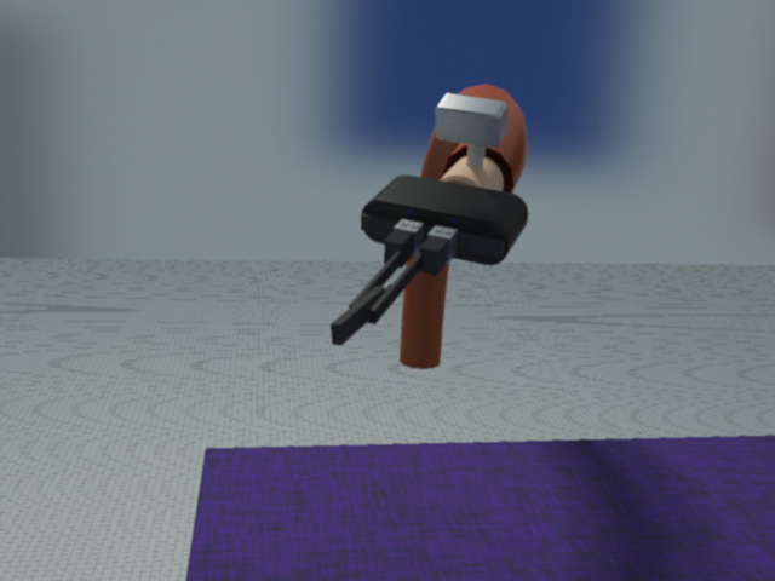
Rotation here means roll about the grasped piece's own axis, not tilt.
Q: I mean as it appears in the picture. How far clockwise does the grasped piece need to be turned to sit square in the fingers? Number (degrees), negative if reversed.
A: 6.6
